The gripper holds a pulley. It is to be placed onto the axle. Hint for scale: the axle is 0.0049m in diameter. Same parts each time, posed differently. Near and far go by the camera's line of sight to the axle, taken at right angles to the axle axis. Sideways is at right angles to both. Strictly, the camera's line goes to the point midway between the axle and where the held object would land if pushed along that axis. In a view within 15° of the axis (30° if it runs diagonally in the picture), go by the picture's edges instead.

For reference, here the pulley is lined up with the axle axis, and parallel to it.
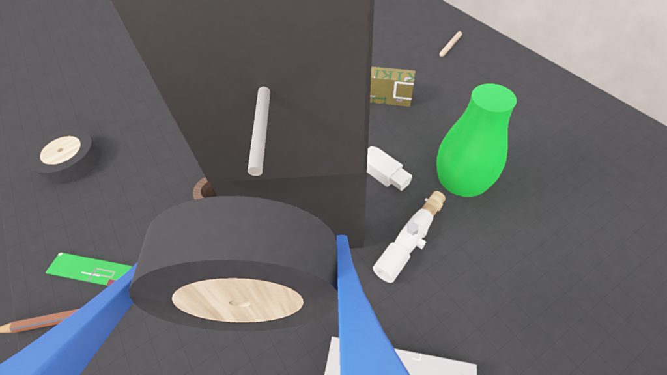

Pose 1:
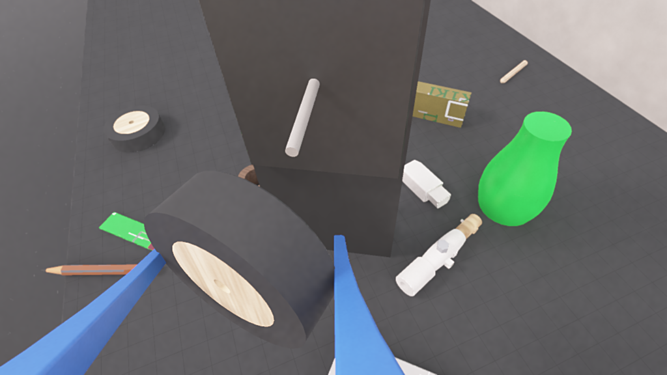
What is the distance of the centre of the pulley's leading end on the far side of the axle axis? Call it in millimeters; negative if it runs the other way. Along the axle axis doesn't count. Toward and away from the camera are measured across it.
-1

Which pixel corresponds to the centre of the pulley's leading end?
(261, 240)

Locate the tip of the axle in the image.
(291, 151)

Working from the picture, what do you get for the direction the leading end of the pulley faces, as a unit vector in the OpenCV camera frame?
[0.49, -0.63, 0.61]

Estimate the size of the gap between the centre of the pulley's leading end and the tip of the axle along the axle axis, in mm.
39 mm

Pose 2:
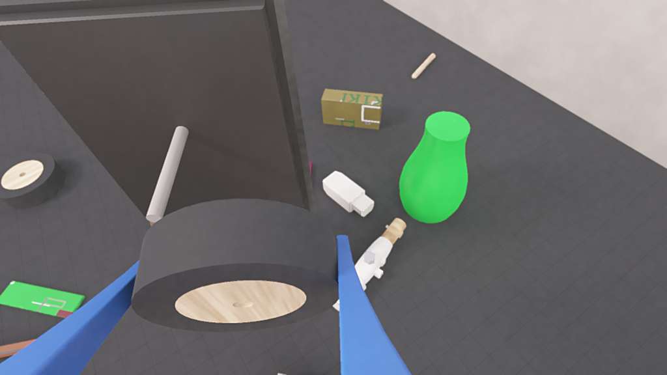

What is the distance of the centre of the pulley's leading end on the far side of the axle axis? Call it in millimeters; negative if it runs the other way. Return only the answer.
-18

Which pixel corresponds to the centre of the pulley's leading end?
(244, 246)

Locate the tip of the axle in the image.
(154, 218)

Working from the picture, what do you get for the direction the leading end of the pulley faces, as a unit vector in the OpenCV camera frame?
[-0.13, -0.81, 0.57]

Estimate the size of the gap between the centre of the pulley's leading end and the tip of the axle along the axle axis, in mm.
15 mm

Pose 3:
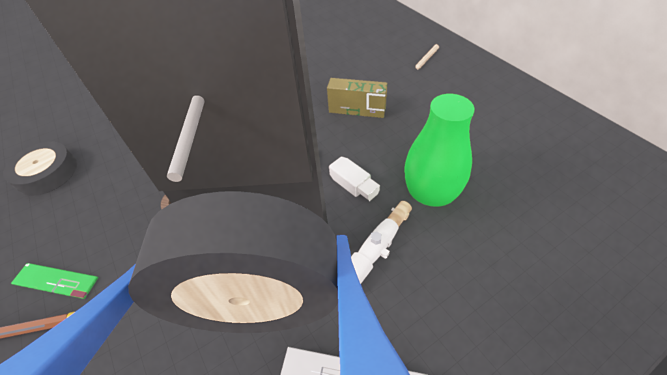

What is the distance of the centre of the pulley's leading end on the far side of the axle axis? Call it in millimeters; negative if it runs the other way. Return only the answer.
-12

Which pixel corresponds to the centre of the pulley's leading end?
(246, 245)

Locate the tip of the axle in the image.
(174, 177)

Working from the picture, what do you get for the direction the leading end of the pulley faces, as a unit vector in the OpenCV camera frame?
[-0.04, -0.78, 0.63]

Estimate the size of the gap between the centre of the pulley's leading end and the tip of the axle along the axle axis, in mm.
29 mm

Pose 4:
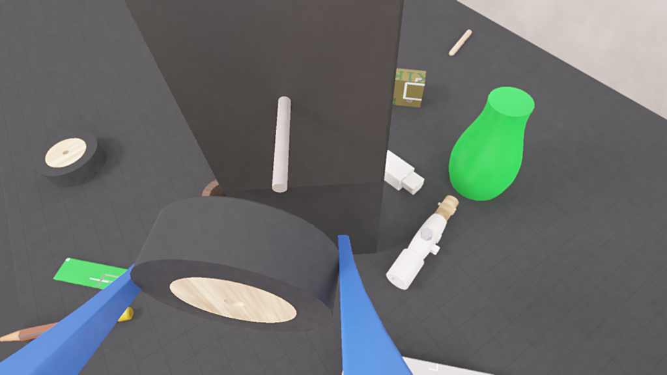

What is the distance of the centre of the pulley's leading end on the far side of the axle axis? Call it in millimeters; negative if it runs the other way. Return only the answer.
2

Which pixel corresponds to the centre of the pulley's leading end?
(251, 245)

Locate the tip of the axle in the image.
(279, 188)

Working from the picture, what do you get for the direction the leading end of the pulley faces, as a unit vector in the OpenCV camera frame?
[0.14, -0.80, 0.58]

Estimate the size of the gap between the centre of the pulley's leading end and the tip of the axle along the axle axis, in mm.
21 mm

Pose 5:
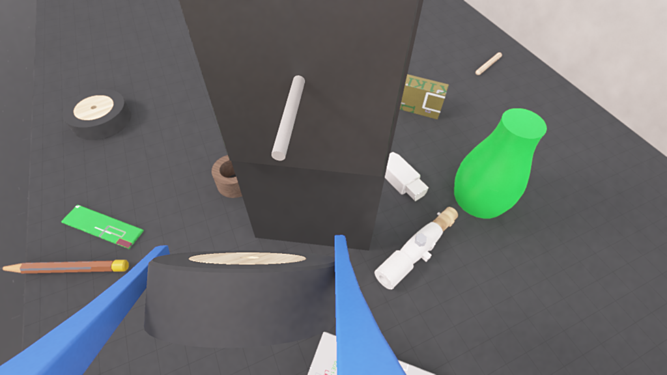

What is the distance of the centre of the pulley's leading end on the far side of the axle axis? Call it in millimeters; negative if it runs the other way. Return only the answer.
4

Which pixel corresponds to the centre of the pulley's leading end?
(249, 257)

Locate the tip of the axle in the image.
(278, 155)

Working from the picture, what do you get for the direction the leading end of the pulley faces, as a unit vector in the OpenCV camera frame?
[0.02, -0.99, 0.10]

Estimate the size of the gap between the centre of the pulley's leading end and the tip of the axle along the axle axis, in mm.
38 mm
